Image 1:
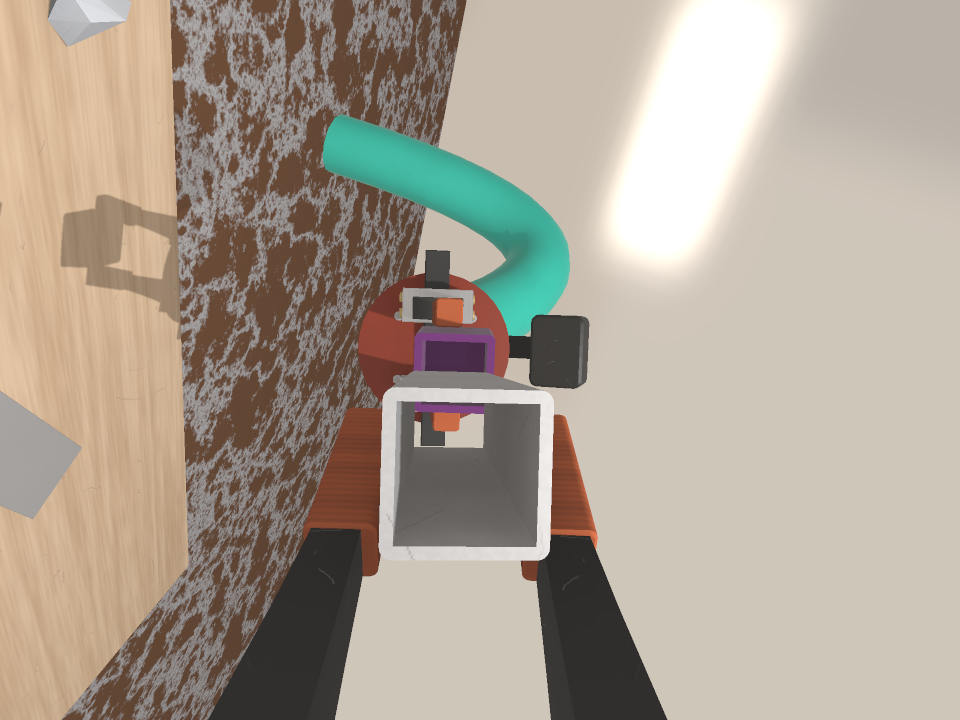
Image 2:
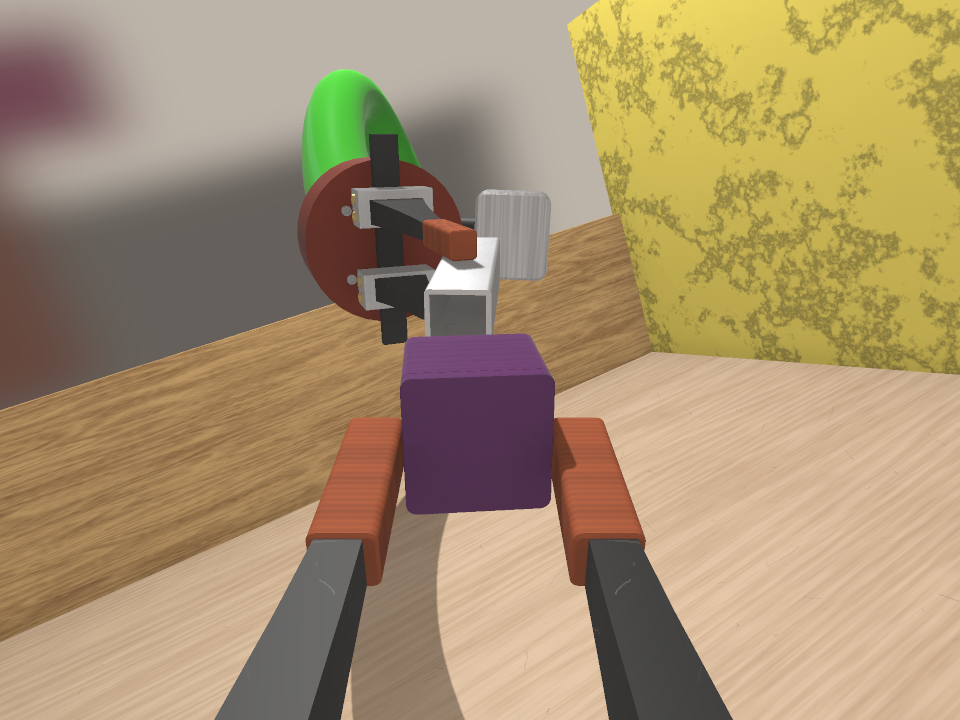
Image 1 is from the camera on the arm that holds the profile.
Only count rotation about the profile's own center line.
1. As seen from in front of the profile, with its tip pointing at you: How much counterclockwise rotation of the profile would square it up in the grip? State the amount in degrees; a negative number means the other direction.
+0.6

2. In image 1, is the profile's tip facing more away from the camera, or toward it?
Away
